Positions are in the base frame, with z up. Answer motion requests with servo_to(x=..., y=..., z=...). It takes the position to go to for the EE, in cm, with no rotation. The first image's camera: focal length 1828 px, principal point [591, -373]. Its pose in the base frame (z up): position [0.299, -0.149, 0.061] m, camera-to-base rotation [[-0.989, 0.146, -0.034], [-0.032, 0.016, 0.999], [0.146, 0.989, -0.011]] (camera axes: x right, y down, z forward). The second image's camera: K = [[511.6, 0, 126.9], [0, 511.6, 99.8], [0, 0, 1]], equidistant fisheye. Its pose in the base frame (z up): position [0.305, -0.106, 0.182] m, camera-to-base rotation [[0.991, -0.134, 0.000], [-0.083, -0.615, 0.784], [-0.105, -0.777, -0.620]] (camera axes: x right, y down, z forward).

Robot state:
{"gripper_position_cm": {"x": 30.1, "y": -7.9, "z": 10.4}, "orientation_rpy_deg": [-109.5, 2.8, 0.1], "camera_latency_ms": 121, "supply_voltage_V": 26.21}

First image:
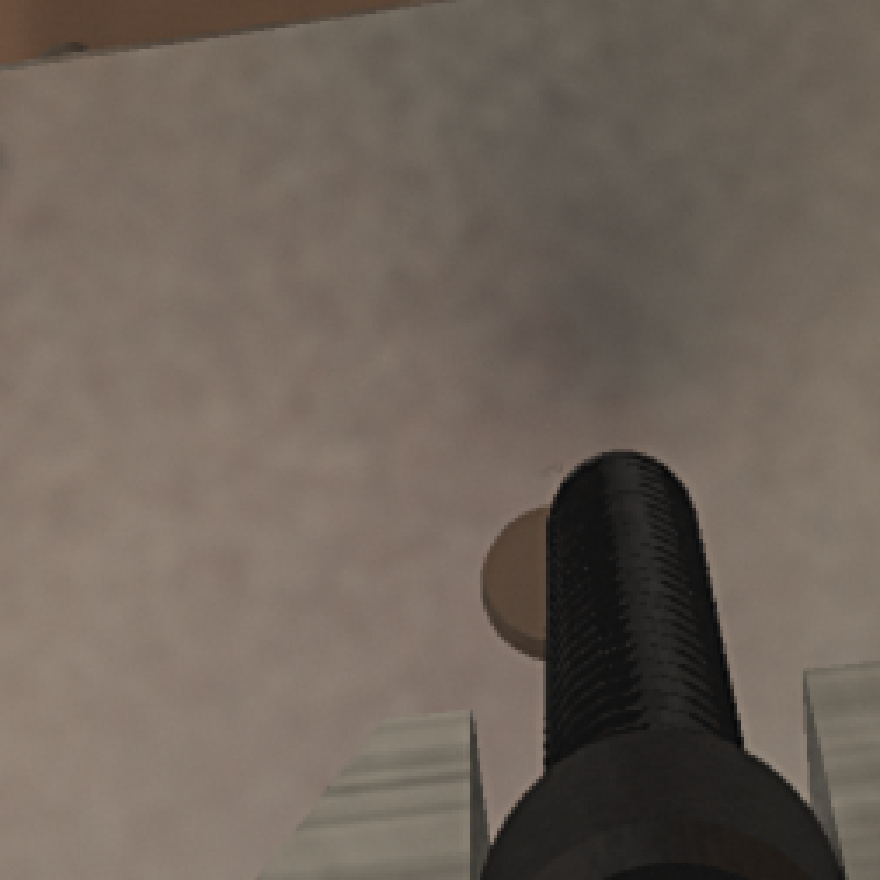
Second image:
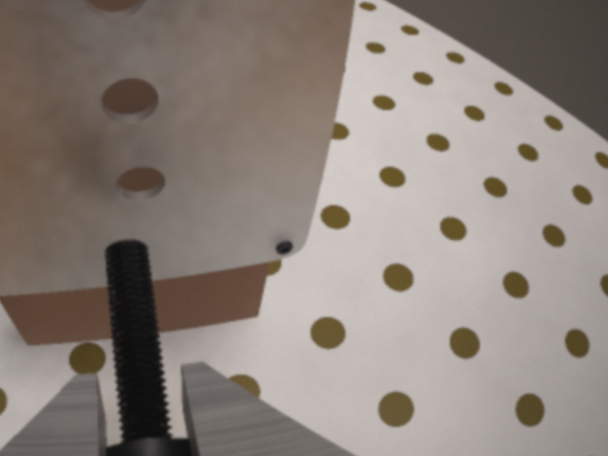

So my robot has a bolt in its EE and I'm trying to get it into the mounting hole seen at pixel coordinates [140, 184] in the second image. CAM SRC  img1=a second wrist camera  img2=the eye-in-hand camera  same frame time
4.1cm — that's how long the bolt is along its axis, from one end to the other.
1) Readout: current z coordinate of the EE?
10.4
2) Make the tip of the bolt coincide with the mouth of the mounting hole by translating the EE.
servo_to(x=30.5, y=-7.0, z=11.1)
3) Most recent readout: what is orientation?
[-109.5, 2.8, 0.1]
